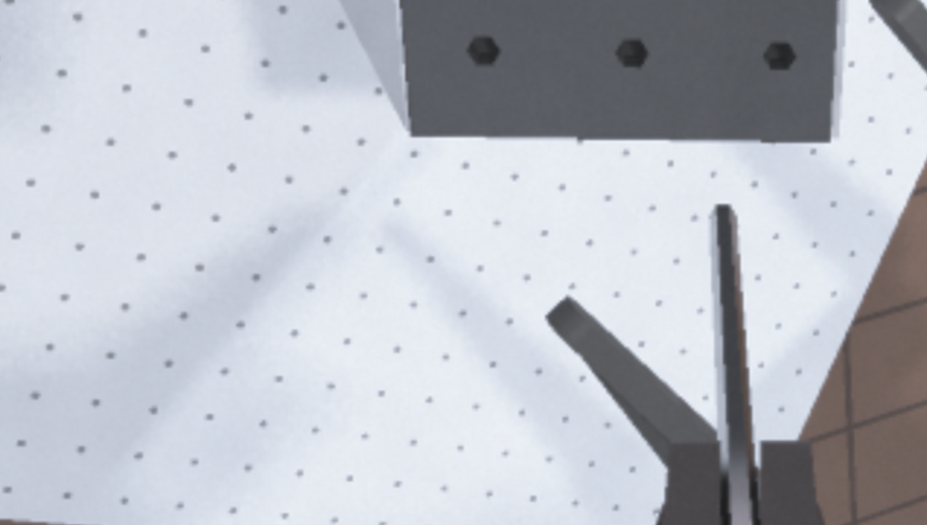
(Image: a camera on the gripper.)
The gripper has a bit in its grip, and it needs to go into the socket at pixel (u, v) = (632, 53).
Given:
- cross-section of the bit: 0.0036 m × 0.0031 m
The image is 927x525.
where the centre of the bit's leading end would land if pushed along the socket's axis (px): (722, 184)
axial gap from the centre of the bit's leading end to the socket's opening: 9 mm
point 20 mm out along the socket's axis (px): (623, 114)
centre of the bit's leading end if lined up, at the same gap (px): (628, 78)
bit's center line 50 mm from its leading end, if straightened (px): (726, 446)
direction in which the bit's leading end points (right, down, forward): [-0.04, -0.43, 0.90]
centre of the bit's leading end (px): (722, 214)
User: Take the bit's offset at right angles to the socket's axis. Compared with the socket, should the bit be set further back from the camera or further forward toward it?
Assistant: Further forward
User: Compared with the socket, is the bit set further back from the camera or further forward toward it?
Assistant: Further back
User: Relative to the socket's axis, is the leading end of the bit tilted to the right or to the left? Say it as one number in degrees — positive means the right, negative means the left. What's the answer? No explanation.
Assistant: -1
